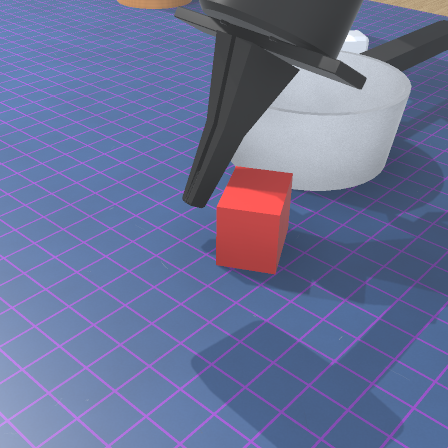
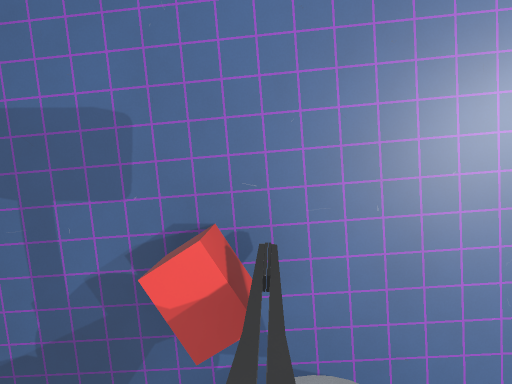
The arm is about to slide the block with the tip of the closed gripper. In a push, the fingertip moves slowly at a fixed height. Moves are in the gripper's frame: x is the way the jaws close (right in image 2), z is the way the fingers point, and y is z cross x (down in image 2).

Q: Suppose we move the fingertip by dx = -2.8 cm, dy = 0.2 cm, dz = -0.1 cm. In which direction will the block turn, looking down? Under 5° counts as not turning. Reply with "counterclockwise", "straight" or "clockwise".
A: counterclockwise

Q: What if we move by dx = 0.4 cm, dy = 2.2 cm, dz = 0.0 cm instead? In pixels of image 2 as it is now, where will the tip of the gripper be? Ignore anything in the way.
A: (274, 284)
